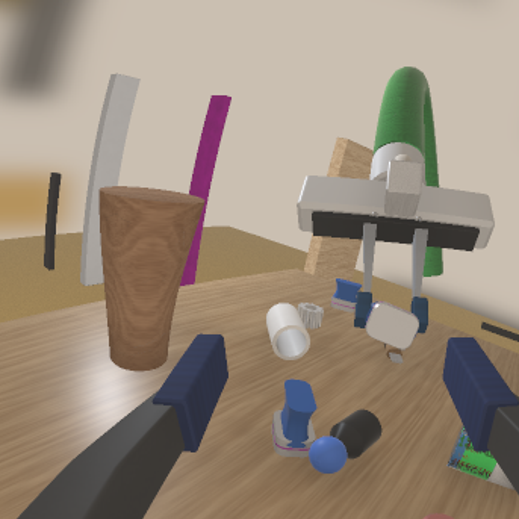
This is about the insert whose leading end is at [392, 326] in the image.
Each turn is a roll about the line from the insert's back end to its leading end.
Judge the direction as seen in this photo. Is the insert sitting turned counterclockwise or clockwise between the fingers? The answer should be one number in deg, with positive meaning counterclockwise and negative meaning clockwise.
-18

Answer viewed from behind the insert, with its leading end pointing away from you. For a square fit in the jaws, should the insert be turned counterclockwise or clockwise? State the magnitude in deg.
clockwise, 18 deg

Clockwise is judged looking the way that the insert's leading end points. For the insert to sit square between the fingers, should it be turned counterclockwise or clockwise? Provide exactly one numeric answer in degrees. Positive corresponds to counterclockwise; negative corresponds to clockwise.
-18
